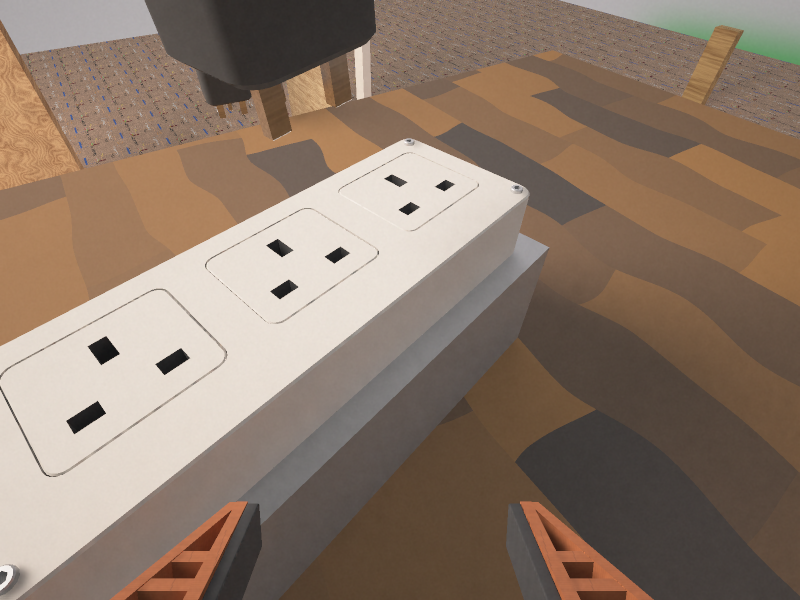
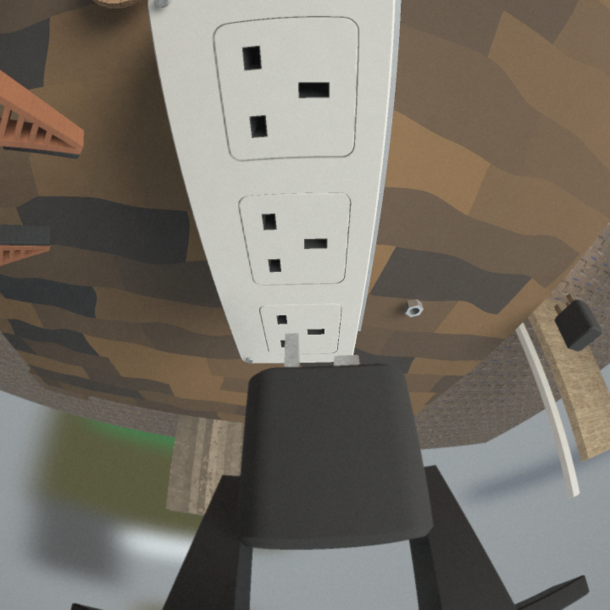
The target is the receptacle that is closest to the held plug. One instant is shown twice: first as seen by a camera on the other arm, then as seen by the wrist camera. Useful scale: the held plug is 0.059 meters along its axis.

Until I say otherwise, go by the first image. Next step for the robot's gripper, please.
Tilt the held plug's back end 4° right and 2° farther from the camera, pivoting on its leading end. Move the held plug 6.8 mm left and 14.6 mm closer to the camera. Then push it straight in.
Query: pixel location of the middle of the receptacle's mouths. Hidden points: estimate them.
(293, 257)
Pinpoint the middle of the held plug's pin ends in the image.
(288, 108)
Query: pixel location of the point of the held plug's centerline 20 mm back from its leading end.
(270, 30)
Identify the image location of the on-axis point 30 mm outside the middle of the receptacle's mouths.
(277, 178)
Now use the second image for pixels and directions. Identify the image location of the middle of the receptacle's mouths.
(296, 244)
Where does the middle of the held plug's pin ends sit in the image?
(323, 358)
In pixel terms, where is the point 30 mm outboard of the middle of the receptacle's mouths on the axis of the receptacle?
(295, 302)
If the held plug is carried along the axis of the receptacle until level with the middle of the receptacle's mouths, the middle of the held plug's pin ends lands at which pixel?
(318, 269)
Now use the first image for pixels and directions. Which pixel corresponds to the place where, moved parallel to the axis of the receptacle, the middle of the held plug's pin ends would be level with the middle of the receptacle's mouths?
(308, 228)
